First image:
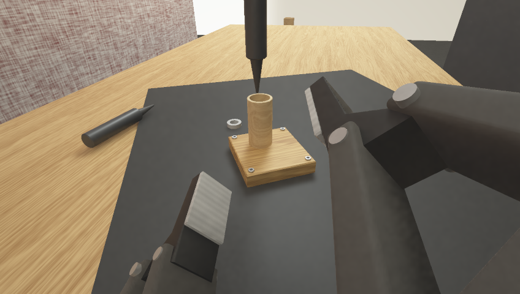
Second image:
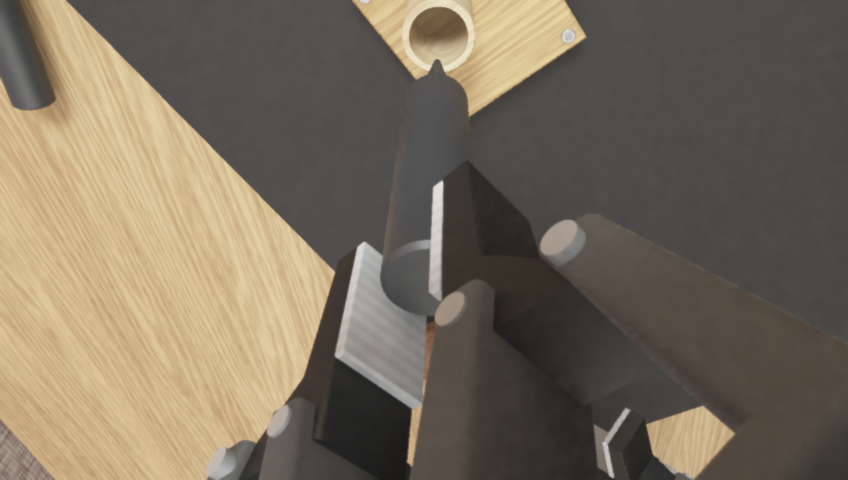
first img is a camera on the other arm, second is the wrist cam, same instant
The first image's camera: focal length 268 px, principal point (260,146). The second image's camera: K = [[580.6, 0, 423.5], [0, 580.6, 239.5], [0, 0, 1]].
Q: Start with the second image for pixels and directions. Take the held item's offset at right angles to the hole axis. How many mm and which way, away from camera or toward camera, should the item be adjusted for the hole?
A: 5.6 mm toward the camera.

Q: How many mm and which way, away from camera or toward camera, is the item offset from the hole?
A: 5.6 mm away from the camera.
